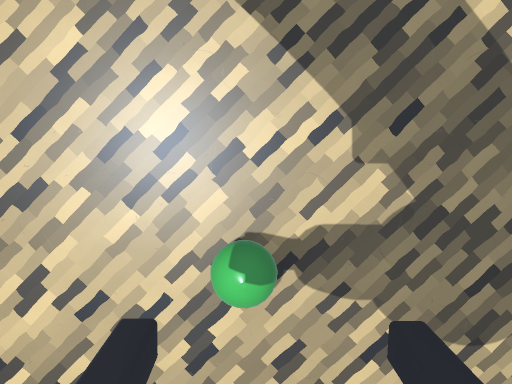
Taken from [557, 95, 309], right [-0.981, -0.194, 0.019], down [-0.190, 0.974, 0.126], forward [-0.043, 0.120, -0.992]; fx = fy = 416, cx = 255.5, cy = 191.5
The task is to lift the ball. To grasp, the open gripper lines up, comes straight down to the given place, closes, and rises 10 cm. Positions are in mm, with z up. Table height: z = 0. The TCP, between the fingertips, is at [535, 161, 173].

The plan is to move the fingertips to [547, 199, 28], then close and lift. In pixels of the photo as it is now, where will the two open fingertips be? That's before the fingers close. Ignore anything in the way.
[175, 287] and [289, 288]

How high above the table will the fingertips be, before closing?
28 mm

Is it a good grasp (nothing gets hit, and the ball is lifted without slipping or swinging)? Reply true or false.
true

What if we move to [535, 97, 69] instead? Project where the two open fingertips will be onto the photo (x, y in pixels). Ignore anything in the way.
[215, 148] and [354, 151]

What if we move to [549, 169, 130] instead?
[143, 303] and [321, 305]

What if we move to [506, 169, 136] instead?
[237, 327] and [418, 329]
